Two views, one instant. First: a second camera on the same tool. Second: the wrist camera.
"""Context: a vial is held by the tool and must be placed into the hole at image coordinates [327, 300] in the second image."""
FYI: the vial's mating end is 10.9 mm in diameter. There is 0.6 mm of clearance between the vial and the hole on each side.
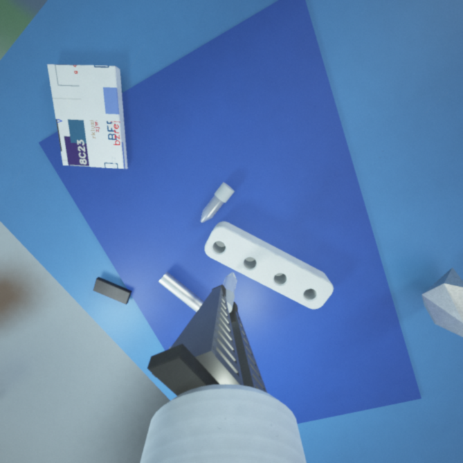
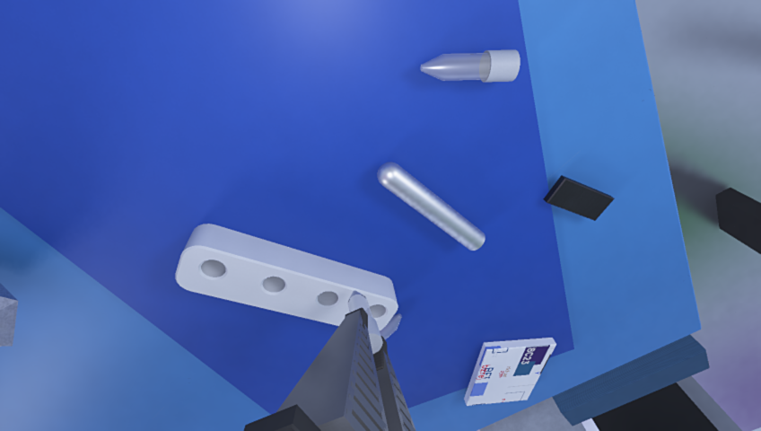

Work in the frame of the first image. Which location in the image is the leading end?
(232, 273)
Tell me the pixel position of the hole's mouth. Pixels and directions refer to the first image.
(249, 263)
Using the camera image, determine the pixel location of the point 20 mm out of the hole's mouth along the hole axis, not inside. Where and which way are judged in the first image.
(249, 273)
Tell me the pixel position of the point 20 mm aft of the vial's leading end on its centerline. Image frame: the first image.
(228, 287)
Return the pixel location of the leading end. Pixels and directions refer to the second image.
(354, 292)
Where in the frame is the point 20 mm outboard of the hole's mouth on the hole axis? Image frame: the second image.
(328, 327)
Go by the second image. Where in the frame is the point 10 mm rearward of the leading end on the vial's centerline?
(357, 302)
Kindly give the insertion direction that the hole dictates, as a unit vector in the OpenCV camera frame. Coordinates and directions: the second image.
[-0.13, -0.56, 0.82]
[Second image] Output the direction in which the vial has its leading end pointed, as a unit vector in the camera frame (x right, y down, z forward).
[-0.21, -0.40, 0.89]
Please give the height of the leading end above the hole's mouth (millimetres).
4.4 mm
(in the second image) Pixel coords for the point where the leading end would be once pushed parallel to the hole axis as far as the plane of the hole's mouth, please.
(354, 286)
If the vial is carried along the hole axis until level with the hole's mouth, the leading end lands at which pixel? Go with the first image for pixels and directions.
(233, 271)
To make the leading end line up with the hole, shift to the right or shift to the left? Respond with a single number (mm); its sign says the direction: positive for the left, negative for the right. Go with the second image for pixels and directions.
15.7
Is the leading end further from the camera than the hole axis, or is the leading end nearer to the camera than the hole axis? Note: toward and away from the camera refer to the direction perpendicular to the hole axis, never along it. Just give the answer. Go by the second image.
nearer
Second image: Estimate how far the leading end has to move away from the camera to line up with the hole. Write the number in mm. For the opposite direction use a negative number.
8.8
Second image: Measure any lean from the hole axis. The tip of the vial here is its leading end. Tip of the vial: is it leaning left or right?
Left.
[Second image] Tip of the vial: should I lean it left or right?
Right.
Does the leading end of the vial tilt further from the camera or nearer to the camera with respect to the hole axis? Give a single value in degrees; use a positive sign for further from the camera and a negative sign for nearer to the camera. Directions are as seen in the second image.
10.3
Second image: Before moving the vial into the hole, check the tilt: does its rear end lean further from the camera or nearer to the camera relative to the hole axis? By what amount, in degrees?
nearer, 10.3°
